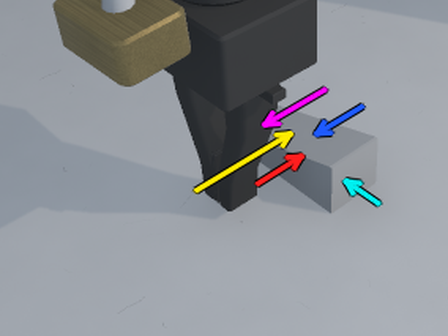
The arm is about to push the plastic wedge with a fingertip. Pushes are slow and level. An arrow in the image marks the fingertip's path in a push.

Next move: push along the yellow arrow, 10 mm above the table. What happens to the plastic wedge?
It slides, and turns clockwise by about 30° (seen from above).
